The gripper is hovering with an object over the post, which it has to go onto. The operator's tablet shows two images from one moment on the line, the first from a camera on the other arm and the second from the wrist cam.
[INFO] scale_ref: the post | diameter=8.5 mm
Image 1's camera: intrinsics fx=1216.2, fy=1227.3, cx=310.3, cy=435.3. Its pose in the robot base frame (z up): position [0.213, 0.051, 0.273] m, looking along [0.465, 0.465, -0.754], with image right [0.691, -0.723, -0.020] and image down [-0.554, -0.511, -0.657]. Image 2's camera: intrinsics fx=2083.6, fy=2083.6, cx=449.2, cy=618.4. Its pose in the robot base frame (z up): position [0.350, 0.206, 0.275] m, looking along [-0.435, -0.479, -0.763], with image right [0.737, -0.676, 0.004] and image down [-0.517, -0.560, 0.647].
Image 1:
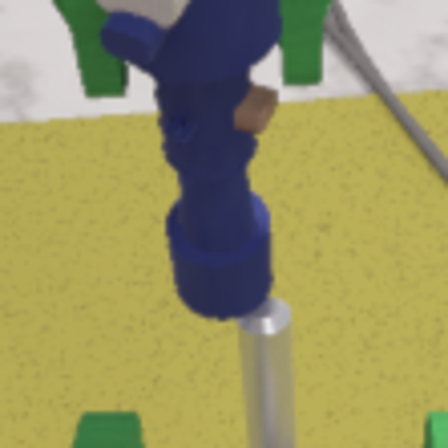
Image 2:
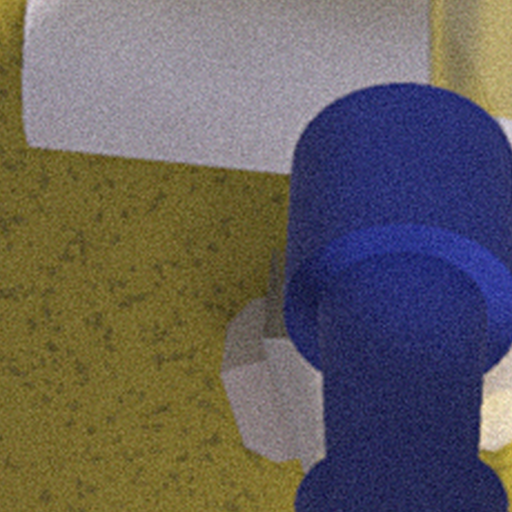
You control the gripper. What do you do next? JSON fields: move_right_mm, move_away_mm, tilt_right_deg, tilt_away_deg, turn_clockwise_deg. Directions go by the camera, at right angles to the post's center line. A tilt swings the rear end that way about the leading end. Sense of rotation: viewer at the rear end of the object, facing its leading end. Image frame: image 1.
{"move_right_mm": 5.6, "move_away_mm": -2.9, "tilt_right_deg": 0, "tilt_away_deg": 12, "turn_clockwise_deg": 0}
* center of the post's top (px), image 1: [263, 306]
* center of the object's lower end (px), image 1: [224, 280]
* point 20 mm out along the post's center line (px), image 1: [255, 200]
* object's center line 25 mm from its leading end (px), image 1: [212, 168]
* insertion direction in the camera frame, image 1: [0.02, 0.66, 0.75]
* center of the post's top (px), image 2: [486, 184]
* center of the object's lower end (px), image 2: [404, 170]
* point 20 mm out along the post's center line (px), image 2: [492, 342]
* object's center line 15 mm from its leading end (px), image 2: [403, 329]
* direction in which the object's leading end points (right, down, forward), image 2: [-0.01, -0.79, 0.61]
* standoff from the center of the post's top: 3.2 mm
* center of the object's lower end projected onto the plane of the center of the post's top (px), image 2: [404, 148]
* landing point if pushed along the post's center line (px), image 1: [225, 296]
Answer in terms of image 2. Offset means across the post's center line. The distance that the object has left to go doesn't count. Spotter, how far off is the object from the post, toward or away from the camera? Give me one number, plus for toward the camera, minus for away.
+2.8 mm
